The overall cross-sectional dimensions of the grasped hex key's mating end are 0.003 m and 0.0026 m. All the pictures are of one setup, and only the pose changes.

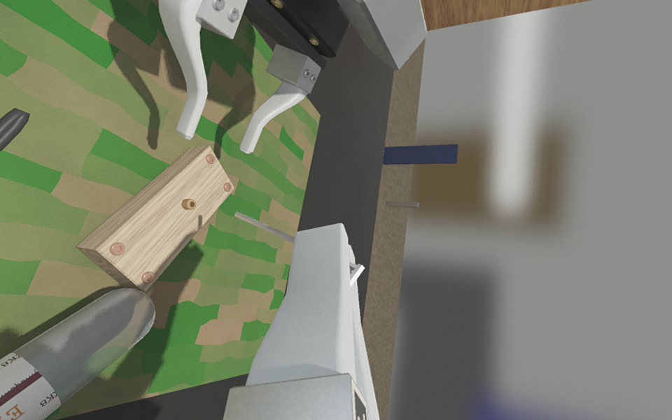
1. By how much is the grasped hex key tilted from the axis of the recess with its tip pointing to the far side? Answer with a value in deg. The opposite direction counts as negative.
+11
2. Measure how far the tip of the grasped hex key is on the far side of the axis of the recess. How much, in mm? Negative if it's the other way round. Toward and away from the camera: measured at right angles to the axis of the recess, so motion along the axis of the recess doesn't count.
+3.2
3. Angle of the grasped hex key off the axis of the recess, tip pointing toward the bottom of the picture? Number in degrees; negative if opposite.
-13
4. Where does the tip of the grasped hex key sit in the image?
(236, 214)
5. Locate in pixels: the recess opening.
(192, 204)

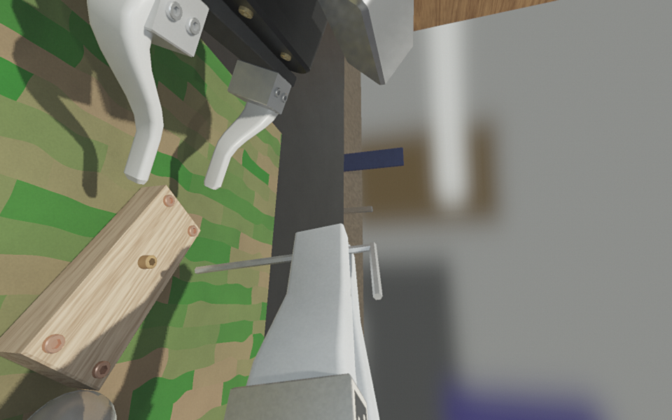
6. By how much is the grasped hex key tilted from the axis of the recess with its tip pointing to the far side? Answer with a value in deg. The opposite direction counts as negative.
-8
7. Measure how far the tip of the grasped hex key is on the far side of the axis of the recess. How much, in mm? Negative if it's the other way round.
+5.6
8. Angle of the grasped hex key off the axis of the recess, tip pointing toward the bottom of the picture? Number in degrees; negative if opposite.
+6
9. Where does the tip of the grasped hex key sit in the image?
(196, 270)
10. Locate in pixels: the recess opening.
(152, 261)

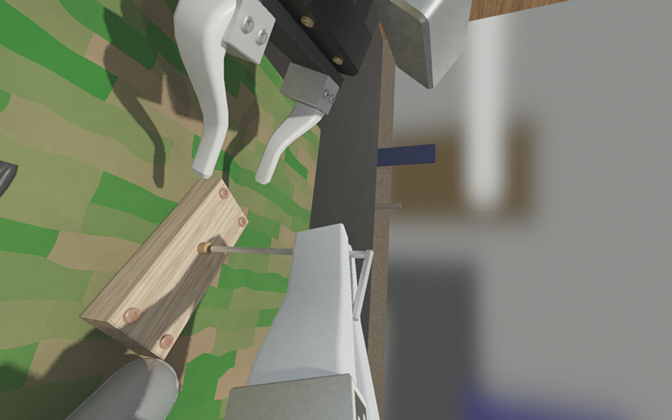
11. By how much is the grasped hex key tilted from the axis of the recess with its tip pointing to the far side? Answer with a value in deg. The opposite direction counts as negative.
0
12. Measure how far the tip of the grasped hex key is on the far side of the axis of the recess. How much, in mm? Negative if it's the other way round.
0.0
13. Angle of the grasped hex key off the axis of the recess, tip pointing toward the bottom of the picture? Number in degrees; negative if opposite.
0
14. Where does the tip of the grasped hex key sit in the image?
(212, 248)
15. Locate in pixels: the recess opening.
(209, 248)

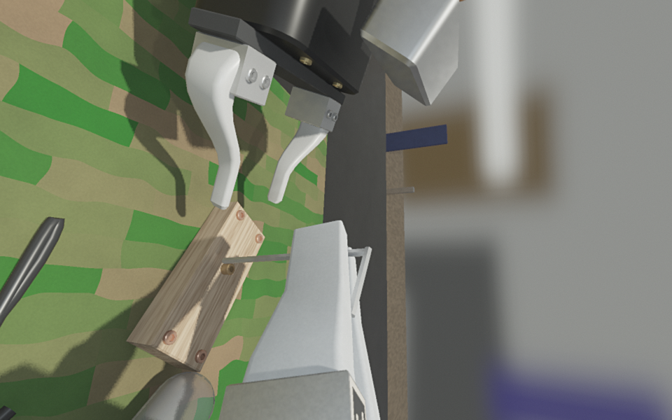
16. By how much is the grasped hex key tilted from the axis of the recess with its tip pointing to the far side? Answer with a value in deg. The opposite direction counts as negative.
+4
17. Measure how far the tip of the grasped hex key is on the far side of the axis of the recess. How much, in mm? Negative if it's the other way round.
-8.9
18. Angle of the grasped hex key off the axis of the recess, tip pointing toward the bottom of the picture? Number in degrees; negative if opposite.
+3
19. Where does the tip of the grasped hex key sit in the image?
(223, 260)
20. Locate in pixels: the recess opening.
(231, 269)

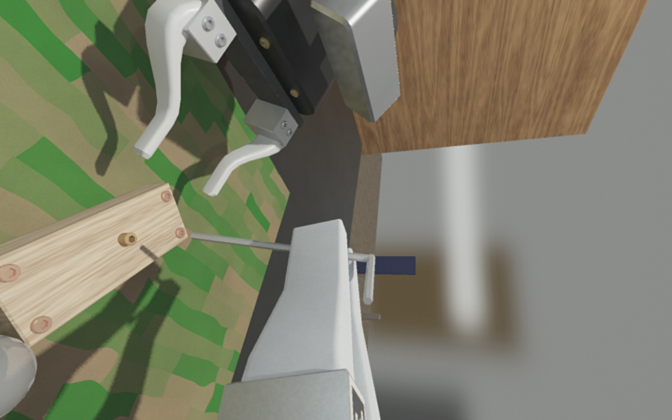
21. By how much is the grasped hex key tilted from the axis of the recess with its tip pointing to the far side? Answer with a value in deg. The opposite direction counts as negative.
-12
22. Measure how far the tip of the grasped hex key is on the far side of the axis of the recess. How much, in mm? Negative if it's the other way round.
+3.3
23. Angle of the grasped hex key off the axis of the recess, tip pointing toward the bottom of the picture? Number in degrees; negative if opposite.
-8
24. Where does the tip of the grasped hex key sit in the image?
(192, 235)
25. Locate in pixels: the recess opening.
(131, 239)

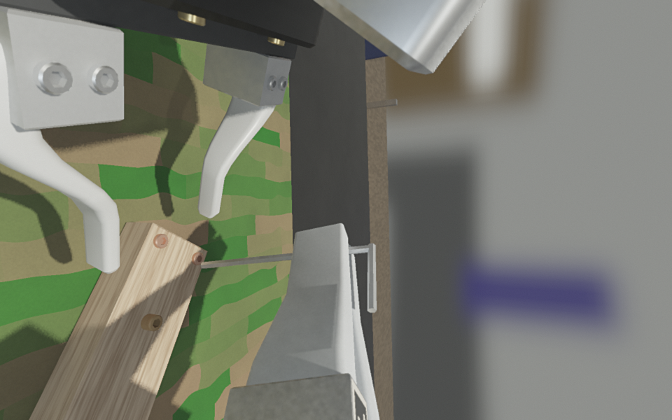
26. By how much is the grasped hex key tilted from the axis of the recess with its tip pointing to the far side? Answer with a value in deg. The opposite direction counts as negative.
-6
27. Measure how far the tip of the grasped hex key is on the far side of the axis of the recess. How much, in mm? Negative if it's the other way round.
+15.5
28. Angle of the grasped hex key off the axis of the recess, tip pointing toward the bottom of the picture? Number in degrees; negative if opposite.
+9
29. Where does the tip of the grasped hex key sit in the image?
(202, 265)
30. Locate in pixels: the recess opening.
(156, 323)

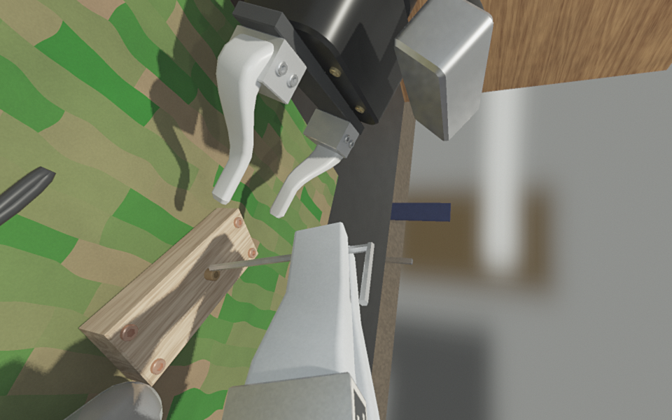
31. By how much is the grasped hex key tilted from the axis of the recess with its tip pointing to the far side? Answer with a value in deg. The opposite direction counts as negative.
-2
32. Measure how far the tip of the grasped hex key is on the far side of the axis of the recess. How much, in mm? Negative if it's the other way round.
-4.7
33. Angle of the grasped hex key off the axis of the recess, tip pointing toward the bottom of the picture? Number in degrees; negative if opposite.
+11
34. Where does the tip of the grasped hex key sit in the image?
(210, 268)
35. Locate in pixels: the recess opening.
(216, 274)

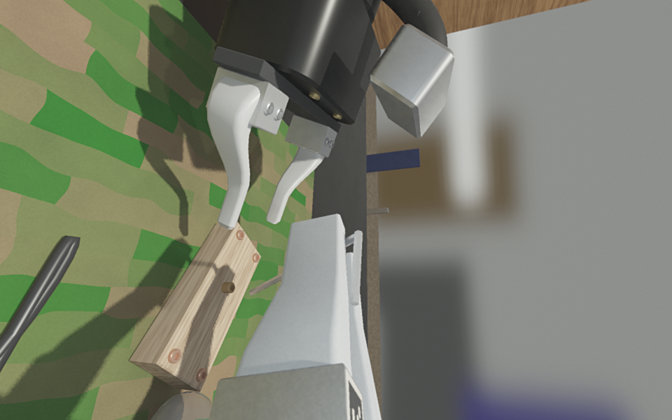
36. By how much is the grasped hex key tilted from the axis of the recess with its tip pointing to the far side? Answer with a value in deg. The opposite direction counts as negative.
+26
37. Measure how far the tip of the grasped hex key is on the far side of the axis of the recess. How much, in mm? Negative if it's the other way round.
-0.8
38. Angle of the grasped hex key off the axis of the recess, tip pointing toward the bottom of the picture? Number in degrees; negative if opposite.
+16
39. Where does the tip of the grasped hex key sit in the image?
(251, 292)
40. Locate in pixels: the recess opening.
(232, 287)
